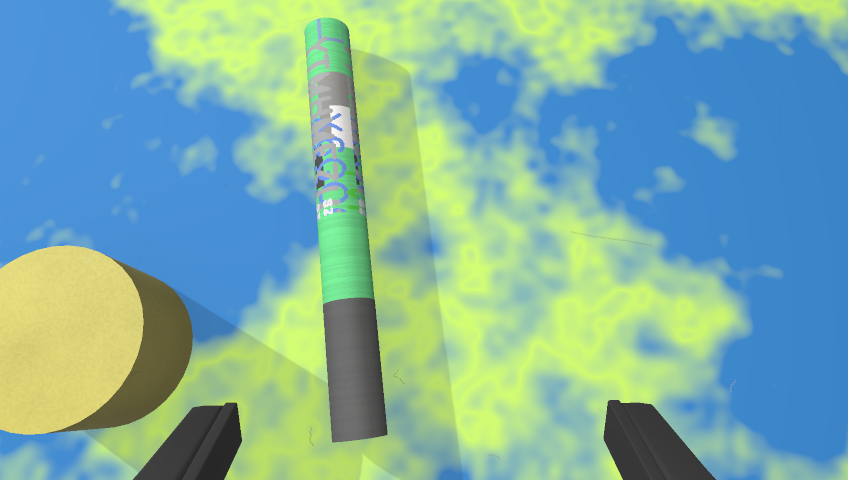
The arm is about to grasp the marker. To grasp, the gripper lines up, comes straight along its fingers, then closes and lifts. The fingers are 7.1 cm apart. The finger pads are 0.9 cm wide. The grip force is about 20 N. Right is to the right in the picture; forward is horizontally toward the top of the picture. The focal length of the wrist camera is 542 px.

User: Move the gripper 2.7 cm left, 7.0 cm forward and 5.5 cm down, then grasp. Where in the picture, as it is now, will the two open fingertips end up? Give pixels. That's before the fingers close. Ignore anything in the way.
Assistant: (231, 190) and (448, 189)

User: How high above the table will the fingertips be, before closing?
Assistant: 1.0 cm

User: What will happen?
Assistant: It's held firmly, and lifts cleanly.
